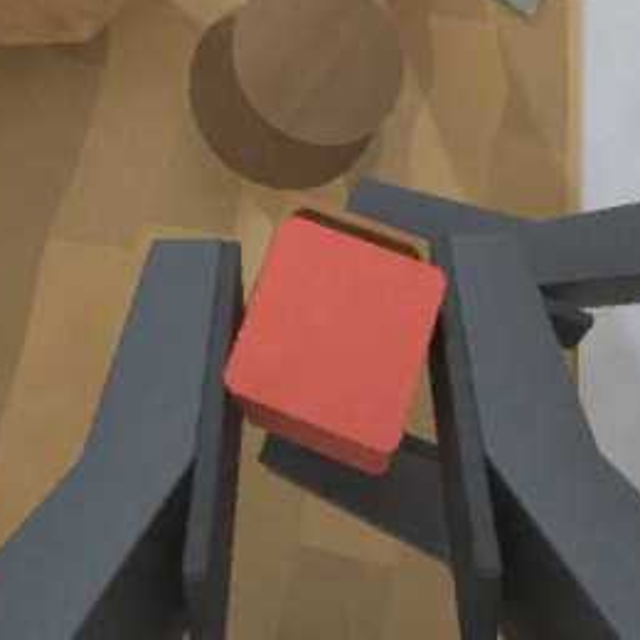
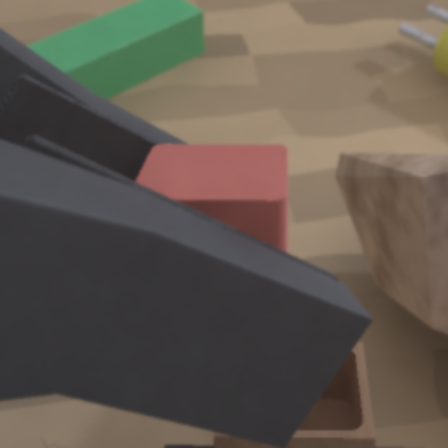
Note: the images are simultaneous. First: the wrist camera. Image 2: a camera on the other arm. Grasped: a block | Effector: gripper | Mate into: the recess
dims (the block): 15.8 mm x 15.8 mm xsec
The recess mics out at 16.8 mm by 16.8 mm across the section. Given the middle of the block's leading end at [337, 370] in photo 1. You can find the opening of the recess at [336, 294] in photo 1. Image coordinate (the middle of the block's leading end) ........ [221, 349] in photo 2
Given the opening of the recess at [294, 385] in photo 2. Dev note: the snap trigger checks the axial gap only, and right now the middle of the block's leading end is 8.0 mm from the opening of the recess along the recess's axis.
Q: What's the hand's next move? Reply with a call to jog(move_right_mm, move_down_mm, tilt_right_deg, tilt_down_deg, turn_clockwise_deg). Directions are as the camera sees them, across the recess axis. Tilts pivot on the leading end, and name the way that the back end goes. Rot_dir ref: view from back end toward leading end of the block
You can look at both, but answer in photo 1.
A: jog(0.0, -9.5, 0, 0, 0)

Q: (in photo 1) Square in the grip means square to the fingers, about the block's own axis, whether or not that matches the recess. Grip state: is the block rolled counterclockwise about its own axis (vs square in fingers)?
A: No
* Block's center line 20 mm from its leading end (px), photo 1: [337, 335]
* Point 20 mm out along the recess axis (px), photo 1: [336, 251]
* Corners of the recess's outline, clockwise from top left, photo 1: [295, 203], [425, 250], [382, 394], [243, 340]
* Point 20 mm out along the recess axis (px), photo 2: [295, 250]
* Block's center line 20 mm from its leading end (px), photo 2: [215, 199]
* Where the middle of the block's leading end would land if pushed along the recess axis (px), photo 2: [224, 400]
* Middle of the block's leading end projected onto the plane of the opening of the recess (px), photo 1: [337, 381]
